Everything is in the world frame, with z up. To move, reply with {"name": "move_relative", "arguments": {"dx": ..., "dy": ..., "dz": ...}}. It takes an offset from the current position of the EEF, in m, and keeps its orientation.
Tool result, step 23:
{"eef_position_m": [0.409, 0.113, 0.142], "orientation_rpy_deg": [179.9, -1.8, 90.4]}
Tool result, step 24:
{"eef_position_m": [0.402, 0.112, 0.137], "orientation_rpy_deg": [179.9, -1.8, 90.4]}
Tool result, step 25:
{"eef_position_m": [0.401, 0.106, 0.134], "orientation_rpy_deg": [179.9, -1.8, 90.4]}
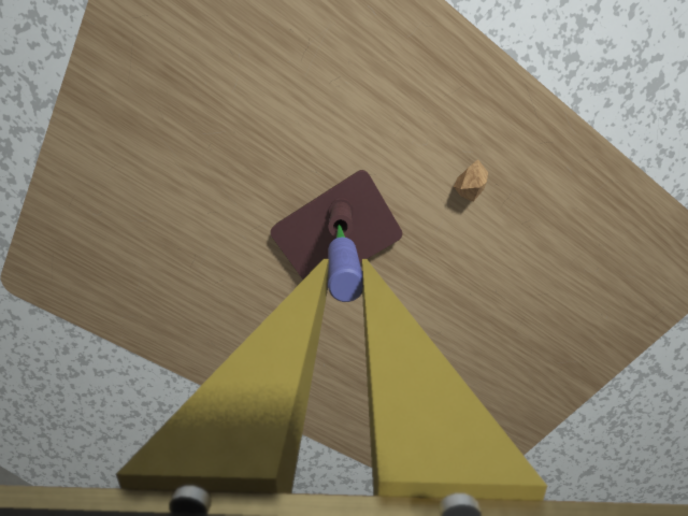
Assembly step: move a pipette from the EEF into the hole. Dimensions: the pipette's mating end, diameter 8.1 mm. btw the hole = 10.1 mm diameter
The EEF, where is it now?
[0.401, 0.106, 0.134]
